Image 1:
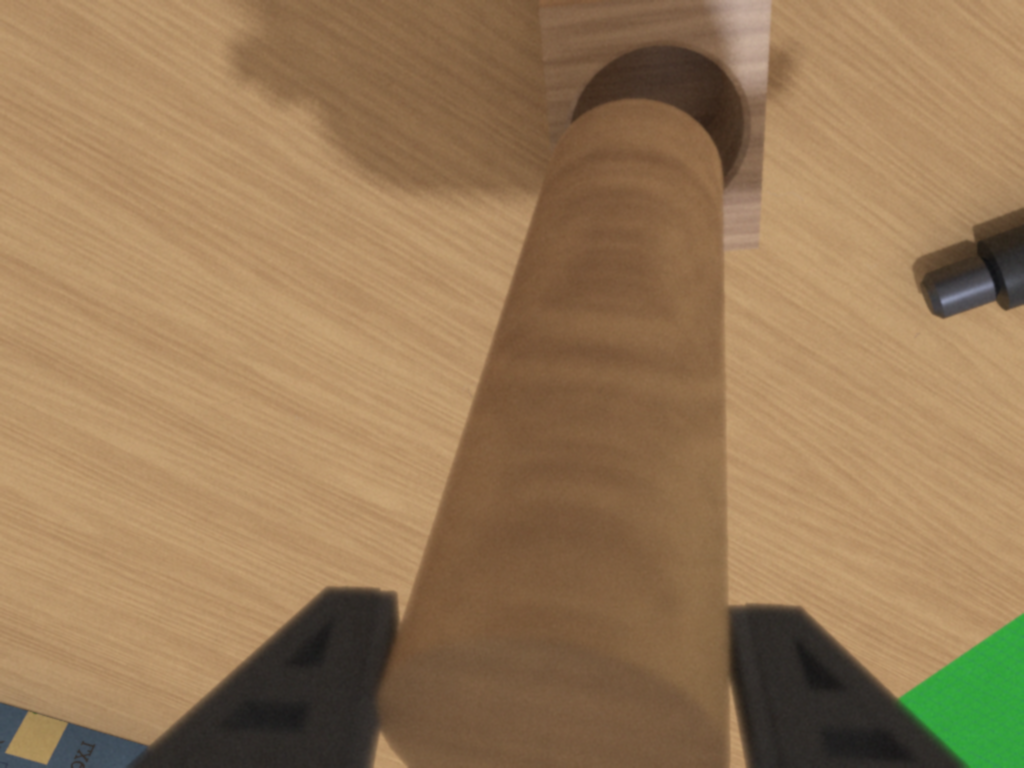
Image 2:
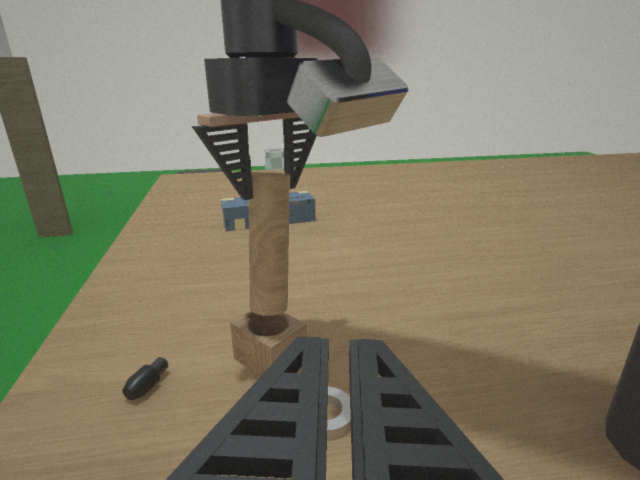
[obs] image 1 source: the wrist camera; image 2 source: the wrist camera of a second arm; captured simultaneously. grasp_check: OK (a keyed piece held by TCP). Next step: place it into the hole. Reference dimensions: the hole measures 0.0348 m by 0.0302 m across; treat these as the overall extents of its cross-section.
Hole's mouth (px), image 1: (656, 136)
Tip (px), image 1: (633, 183)
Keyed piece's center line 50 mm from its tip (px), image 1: (605, 365)
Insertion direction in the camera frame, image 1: [0.05, -0.56, 0.83]
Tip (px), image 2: (268, 307)
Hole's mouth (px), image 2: (268, 323)
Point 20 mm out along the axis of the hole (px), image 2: (266, 300)
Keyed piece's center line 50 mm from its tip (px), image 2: (269, 244)
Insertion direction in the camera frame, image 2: [0.01, 0.91, 0.40]
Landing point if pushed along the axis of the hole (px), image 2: (269, 318)
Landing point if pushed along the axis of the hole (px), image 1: (629, 160)
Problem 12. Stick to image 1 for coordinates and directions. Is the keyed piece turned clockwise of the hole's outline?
Yes.
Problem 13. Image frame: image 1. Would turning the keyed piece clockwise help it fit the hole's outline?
No.
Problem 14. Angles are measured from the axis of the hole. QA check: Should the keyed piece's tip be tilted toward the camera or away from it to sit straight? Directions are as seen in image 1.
The tip should be tilted 3° away from the camera.
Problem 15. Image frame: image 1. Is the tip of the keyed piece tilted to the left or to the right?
The tip is tilted to the right.
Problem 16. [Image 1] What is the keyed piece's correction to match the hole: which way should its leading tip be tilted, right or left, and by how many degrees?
Left, 9 degrees
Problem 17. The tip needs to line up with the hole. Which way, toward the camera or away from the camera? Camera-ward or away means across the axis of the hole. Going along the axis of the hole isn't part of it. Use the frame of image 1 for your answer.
Toward
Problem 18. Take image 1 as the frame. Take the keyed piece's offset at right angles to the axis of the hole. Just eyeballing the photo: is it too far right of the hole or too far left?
It's too far left.
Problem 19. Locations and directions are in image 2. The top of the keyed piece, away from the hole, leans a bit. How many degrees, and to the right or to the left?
3° to the right
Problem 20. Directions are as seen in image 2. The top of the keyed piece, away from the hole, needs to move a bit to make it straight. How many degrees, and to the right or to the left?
3° to the left
